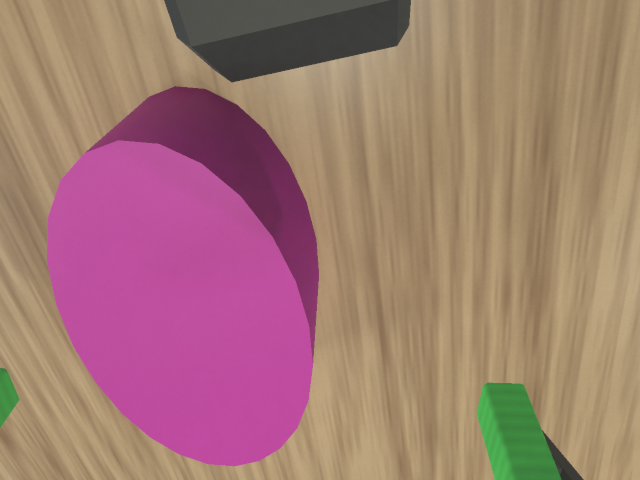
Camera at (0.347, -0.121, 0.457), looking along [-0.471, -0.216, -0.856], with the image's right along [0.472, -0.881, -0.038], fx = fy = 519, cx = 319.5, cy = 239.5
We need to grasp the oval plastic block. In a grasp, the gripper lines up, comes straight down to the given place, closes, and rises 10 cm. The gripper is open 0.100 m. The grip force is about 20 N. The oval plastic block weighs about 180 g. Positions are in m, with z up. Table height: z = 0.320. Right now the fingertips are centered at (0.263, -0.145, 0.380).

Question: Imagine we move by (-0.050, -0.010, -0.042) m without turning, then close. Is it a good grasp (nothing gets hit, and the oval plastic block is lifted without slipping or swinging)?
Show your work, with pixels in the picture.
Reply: Open fingertips: (83, 391) and (382, 400)
Their height above the table: 0.018 m
Way in: clear.
The fingers overlap it by 0.023 m from their tips.
They only catch its edge, so the first finger pushes it aside.
Answer: No
